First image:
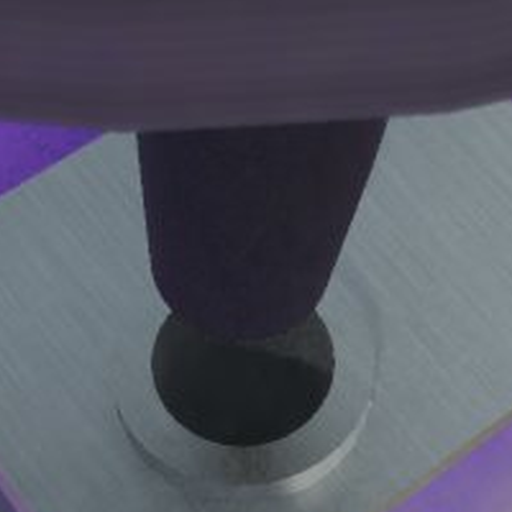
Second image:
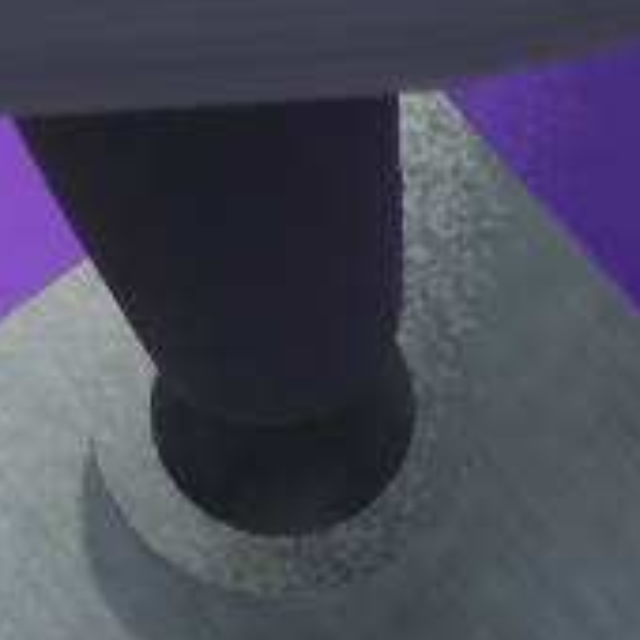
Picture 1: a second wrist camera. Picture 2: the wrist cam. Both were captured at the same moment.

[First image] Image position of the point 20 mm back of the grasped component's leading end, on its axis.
[256, 144]
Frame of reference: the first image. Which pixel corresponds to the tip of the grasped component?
[241, 257]
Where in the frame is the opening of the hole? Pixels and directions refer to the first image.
[243, 360]
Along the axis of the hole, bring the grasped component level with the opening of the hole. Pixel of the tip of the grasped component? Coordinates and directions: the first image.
[244, 360]
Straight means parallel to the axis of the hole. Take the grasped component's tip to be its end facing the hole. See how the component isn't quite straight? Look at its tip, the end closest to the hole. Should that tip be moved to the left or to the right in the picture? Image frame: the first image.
Right
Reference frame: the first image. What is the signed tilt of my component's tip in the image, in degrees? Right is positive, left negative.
-4°
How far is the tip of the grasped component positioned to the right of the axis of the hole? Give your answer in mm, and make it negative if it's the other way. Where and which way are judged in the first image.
0.1
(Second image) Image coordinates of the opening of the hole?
[282, 407]
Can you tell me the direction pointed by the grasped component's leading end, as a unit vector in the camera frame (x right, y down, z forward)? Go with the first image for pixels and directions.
[-0.13, 0.40, 0.91]
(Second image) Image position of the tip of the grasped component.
[269, 299]
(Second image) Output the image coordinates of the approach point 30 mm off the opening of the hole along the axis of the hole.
[267, 254]
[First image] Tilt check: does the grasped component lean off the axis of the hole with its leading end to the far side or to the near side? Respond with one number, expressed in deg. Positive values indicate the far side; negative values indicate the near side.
3
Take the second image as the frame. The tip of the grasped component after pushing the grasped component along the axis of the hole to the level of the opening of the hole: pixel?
[280, 407]
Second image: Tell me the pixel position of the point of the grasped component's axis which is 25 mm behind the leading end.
[216, 111]
